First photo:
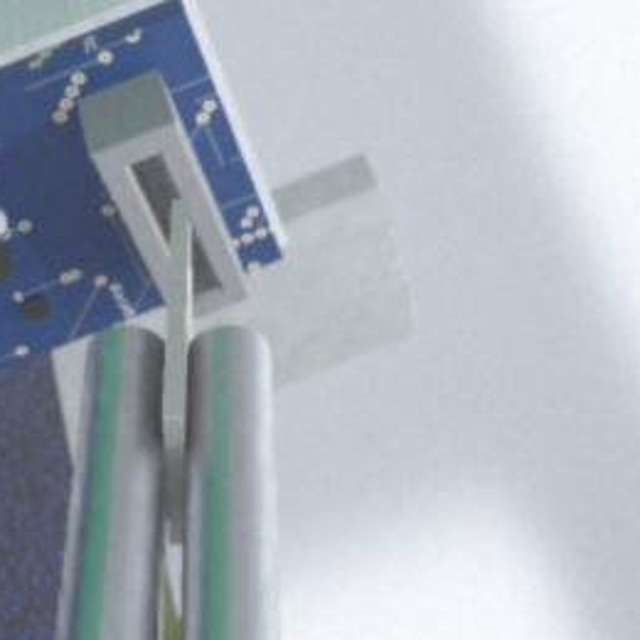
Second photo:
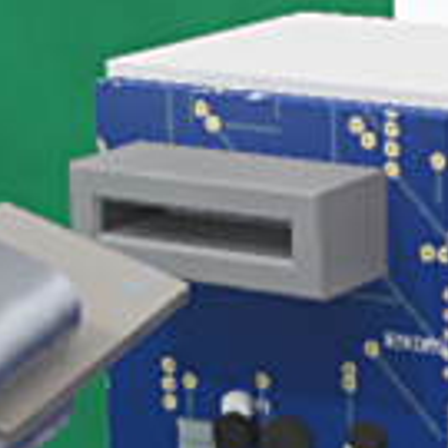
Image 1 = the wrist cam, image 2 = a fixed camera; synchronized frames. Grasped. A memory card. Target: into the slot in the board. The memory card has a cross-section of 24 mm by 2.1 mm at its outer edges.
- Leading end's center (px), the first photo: (183, 268)
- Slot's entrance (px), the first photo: (176, 232)
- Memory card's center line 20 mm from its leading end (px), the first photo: (178, 395)
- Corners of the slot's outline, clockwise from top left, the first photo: (129, 168), (157, 157), (218, 290), (193, 300)
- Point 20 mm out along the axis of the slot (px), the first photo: (205, 331)
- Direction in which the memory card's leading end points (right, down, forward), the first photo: [0.00, -0.68, 0.74]
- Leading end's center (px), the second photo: (95, 249)
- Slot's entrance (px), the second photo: (190, 230)
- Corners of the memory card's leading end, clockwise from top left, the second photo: (4, 200), (190, 283), (188, 299), (3, 216)
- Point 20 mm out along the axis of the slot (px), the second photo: (77, 270)
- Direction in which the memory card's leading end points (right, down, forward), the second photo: [0.47, -0.43, 0.77]
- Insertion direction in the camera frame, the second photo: [0.51, -0.21, 0.83]
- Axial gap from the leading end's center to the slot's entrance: 11.9 mm
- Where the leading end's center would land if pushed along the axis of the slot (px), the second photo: (161, 226)
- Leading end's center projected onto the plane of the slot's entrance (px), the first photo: (166, 212)
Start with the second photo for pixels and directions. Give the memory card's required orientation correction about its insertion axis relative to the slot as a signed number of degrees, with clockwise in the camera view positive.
-17.6°
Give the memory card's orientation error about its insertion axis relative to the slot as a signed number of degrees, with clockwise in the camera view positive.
17.6°
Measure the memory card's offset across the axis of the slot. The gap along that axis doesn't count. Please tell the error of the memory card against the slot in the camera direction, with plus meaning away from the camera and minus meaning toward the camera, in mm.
+3.6 mm
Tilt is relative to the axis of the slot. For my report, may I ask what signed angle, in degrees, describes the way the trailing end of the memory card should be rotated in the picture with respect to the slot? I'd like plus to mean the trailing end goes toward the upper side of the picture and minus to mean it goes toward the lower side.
+12.9°
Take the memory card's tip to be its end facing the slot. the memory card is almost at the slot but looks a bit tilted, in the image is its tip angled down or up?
its tip is angled up.
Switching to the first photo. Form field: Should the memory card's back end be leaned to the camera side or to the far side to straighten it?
The back end should be leaned 3.2° to the camera side.
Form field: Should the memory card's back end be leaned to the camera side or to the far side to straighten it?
The back end should be leaned 3.2° to the camera side.
